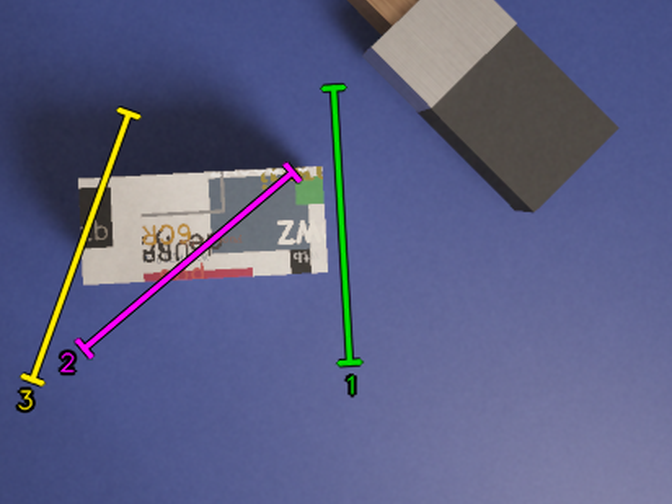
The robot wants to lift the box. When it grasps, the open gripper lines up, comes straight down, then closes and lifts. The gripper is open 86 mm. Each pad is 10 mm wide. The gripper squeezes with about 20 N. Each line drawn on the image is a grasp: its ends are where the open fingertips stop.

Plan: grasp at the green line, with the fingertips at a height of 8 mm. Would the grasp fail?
Yes
